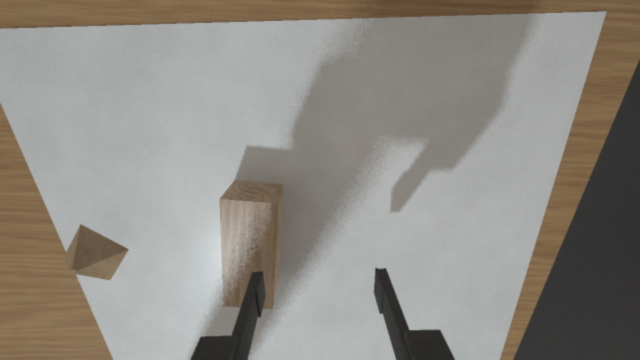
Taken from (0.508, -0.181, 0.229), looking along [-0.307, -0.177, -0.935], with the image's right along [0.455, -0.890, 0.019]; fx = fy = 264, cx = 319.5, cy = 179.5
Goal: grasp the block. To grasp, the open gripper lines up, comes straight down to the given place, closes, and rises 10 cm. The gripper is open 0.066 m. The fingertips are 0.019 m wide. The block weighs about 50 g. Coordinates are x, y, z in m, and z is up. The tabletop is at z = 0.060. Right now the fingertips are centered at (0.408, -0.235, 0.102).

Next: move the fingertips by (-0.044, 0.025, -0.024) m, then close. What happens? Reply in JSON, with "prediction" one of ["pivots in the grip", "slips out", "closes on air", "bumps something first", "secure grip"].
{"prediction": "secure grip"}

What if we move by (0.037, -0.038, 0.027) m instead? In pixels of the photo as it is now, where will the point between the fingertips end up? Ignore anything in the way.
(424, 293)
